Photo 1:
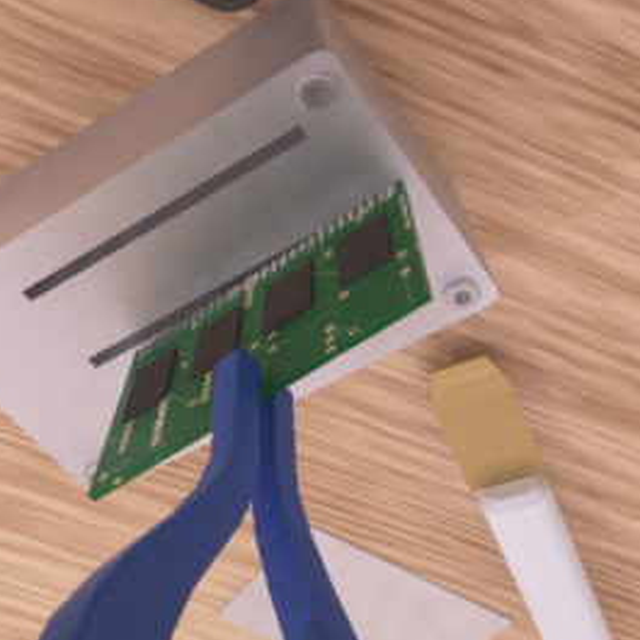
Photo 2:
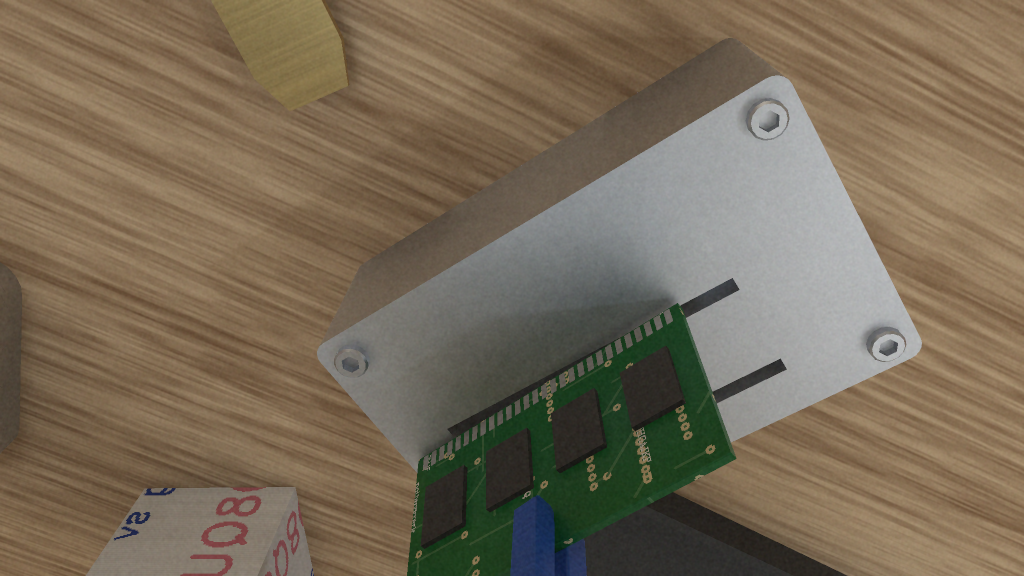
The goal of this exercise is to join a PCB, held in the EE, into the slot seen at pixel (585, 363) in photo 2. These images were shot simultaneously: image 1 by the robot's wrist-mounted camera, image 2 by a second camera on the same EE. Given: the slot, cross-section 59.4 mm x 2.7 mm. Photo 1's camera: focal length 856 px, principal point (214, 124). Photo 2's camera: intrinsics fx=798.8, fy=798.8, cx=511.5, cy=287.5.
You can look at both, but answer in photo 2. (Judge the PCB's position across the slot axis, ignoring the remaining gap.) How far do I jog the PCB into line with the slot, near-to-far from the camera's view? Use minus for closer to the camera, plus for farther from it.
-4.6 mm
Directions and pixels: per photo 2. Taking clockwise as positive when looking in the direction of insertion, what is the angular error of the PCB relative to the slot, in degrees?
-4°
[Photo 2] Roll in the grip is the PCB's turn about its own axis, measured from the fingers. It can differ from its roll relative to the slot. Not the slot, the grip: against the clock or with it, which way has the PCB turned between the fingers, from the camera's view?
with
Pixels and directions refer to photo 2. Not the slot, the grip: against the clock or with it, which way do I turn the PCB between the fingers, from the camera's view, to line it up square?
against
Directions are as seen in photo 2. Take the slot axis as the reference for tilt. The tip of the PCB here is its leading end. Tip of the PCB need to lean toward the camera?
No
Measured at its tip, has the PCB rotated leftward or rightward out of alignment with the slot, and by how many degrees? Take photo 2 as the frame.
Leftward, 3°
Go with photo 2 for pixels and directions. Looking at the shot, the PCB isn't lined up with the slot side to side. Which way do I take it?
Right
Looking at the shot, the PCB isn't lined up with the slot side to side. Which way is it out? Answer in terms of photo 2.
Left
